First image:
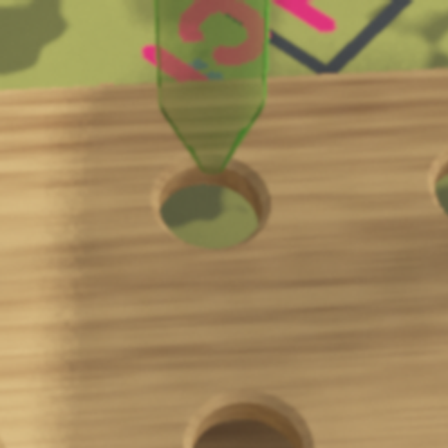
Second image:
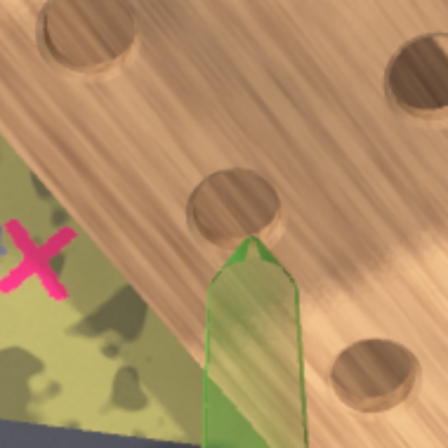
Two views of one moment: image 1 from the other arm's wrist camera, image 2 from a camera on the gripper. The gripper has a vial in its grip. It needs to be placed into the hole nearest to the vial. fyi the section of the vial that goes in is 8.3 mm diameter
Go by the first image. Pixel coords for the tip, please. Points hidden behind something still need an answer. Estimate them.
(212, 165)
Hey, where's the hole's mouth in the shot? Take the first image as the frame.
(211, 201)
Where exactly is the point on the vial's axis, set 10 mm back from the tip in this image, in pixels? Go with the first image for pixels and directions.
(211, 71)
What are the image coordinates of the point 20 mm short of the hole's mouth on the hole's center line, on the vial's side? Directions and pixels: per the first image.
(238, 28)
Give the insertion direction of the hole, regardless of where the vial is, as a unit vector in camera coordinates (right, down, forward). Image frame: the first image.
[-0.03, 0.44, 0.90]
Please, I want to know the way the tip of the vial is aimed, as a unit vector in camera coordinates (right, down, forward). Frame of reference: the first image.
[0.07, 0.50, 0.86]
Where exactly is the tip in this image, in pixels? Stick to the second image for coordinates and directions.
(252, 245)
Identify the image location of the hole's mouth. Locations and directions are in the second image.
(236, 214)
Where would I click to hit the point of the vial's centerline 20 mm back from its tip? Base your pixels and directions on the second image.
(254, 401)
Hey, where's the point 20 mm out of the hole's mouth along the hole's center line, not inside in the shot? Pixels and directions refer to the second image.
(238, 332)
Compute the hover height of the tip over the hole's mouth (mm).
6.1 mm
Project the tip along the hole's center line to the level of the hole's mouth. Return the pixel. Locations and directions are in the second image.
(251, 212)
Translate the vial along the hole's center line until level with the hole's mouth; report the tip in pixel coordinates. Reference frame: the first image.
(204, 213)
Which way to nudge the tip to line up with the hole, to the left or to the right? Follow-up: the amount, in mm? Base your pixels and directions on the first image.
right, 0.4 mm
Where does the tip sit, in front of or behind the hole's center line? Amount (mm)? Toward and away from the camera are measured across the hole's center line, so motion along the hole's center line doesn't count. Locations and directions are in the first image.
in front, 1.4 mm
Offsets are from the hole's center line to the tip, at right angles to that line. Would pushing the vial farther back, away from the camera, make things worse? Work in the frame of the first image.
No
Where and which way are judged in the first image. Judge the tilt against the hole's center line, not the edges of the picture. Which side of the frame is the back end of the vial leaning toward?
Left
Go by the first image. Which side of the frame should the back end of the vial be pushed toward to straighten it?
Right
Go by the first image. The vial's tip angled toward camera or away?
toward
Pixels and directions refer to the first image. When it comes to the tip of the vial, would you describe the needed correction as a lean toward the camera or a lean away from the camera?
Away
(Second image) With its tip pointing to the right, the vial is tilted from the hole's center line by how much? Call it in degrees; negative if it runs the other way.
1
